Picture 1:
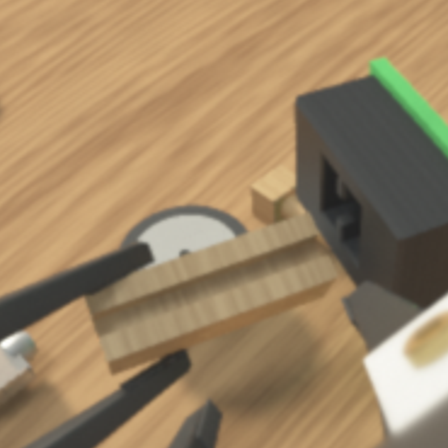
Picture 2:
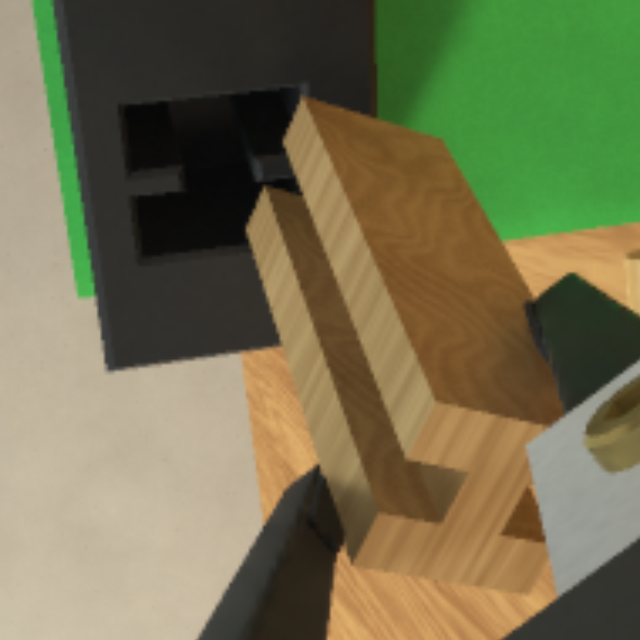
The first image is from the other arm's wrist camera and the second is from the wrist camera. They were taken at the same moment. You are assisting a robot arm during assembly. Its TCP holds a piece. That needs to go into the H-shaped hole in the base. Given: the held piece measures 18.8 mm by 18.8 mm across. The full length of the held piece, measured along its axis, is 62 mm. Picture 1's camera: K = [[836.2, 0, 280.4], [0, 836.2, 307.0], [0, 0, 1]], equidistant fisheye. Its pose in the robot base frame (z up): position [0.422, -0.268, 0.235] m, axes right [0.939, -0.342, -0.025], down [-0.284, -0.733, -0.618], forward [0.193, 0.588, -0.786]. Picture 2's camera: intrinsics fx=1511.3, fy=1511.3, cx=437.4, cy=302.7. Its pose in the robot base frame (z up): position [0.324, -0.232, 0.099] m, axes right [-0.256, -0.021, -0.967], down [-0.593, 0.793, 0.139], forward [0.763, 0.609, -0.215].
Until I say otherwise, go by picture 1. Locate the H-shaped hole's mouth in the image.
(339, 209)
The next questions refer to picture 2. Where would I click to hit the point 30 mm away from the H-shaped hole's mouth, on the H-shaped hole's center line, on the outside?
(259, 304)
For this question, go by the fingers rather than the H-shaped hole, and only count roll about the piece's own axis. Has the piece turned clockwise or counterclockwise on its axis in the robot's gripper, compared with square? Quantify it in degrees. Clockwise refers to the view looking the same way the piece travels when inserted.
31° counterclockwise
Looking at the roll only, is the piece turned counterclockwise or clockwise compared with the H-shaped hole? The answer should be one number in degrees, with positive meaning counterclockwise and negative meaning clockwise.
-25
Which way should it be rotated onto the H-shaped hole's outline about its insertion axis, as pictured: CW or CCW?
CCW
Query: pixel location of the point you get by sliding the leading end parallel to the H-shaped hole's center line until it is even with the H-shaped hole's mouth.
(333, 159)
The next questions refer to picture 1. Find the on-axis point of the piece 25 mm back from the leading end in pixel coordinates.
(229, 287)
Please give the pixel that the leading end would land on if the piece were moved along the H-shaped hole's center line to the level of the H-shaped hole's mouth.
(338, 248)
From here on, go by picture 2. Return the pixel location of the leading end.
(344, 184)
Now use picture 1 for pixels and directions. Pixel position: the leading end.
(316, 256)
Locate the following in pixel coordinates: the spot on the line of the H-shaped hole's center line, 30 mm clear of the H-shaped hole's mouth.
(230, 246)
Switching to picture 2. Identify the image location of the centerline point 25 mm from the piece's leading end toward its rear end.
(391, 290)
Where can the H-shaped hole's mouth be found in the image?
(220, 176)
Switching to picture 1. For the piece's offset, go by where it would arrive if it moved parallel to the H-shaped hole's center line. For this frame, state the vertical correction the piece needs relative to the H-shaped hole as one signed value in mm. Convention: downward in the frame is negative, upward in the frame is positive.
+9.5 mm
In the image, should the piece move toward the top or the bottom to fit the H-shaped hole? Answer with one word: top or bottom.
top
